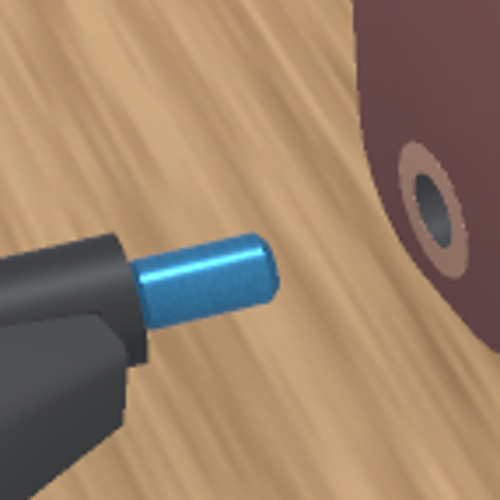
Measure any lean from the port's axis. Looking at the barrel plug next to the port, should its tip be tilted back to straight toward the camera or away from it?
Its tip should be tilted back away from the camera.
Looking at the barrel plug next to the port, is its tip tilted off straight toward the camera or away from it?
Its tip is tilted off toward the camera.
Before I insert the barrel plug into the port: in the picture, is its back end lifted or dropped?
Lifted
